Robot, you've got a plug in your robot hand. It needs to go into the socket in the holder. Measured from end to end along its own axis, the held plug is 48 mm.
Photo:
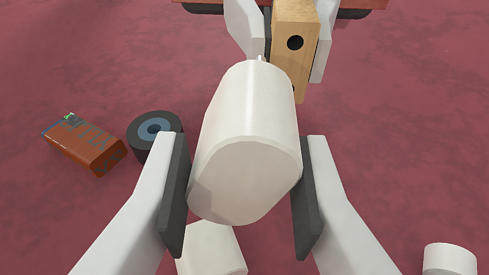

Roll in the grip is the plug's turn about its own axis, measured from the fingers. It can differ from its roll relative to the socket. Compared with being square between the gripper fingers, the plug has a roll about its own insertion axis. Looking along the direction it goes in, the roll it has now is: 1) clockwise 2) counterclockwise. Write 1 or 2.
1
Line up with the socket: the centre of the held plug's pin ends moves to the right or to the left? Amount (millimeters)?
15.5 mm right
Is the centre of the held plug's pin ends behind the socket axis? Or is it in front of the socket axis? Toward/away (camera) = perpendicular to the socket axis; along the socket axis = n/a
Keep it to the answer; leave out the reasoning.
Behind
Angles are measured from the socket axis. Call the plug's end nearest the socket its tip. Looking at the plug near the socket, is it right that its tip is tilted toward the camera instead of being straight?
No
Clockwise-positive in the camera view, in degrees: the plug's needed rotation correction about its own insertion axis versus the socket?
-24°
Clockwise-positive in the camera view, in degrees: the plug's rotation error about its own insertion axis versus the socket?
24°
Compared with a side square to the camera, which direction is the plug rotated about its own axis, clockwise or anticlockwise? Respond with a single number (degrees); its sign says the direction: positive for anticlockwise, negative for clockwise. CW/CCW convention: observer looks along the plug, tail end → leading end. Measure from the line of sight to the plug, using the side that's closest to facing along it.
-22
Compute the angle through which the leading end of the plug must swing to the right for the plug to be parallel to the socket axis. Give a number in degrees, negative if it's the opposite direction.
-1
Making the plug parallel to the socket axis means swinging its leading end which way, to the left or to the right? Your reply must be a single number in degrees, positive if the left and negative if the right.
1
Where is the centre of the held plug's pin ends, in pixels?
(247, 81)
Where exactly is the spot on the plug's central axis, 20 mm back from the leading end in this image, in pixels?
(245, 116)
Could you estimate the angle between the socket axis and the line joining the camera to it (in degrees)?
35
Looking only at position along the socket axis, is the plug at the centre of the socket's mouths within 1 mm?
Yes
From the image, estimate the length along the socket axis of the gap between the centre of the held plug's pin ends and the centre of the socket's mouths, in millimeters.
1.0
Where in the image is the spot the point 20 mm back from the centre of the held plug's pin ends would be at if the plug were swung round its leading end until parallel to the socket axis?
(246, 121)
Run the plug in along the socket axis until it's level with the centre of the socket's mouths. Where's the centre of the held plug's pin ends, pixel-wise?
(247, 80)
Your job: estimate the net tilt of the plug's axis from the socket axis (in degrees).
6
